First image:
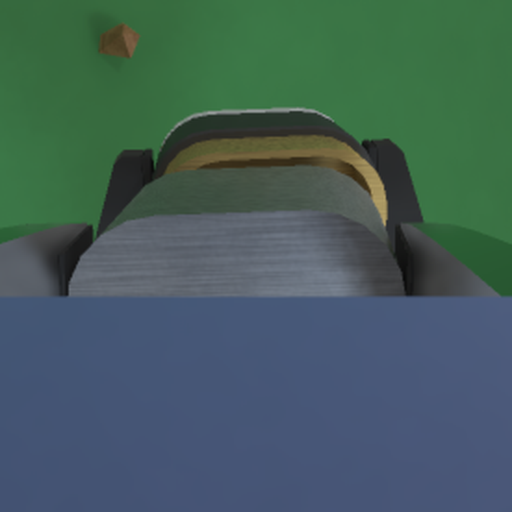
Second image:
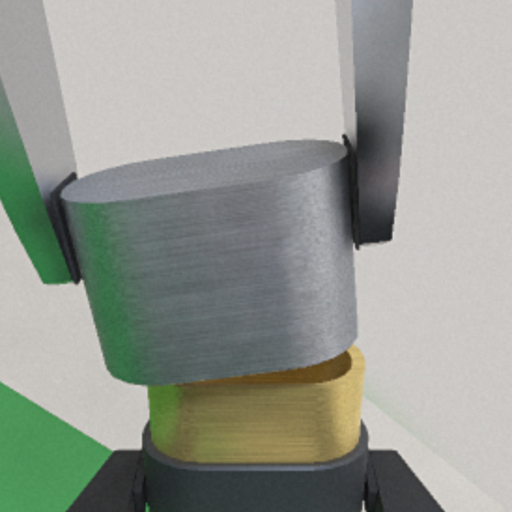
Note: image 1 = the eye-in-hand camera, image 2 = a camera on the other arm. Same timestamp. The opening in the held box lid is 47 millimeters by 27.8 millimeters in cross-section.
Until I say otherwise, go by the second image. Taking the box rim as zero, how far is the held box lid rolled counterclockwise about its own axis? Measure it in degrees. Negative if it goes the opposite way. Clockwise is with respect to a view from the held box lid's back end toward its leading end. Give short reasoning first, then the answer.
Across its leading end, its midline runs from x=108, y=358 to x=357, y=326
Matched to the box rim, that would run from x=108, y=357 to x=357, y=327
So it's rolled about 1° counterclockwise
Answer: 1
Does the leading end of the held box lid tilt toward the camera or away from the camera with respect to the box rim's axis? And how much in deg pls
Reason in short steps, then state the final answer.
If it were straight, the held box lid would be seen about 66° from end-on
It's seen about 66° from end-on
Its back end leans 66 - 66 = 0°
Answer: 0 degrees
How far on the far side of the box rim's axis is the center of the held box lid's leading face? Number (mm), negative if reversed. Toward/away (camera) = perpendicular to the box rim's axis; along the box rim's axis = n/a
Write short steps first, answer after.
The second image: leading end at x=231, y=342, box rim at x=255, y=358
The first image: leading end at x=251, y=246, box rim at x=273, y=215
Let g be the gap along the axis, d the offset away from the second image's camera, and s the offset to the right in the second image
s ≈ -4.8 mm
In the second image it looks 3.1 mm out along the axis: 0.9 g + 0.43 d + 0.01 s = 3.1
In the first image it looks 3.9 mm out along the axis: 0.26 g - 0.92 d + 0.29 s = 3.9
Solving: g = 5.5 mm, d = -4.2 mm
Answer: -4.2
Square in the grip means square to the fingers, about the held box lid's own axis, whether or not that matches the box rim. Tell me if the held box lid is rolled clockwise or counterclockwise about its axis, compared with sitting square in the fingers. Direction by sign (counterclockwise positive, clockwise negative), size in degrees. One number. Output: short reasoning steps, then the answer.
Across its leading end, its midline runs from x=108, y=358 to x=357, y=326
Square in the fingers, that would run from x=108, y=356 to x=357, y=328
So it's rolled about 2° counterclockwise
Answer: 2
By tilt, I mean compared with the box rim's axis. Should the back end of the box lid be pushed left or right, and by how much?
Right, 8°
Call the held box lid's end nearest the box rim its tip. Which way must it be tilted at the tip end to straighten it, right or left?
left
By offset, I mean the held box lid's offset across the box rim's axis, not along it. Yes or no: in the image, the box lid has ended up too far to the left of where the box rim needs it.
Yes
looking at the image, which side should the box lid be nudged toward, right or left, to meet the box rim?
right
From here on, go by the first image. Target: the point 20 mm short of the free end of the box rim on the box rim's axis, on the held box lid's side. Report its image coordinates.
x=284, y=244
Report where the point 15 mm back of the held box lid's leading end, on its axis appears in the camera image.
x=245, y=272
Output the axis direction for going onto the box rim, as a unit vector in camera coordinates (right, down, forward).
[-0.13, -0.12, 0.98]
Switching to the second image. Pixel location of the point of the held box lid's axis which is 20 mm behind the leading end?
x=215, y=243
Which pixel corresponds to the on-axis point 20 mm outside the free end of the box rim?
x=255, y=263
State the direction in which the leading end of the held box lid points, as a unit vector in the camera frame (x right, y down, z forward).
[0.14, 0.84, 0.53]
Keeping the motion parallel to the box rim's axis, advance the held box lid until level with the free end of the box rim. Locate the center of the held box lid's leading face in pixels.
x=231, y=367
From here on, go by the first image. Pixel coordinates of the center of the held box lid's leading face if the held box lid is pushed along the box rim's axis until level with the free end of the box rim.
x=249, y=238
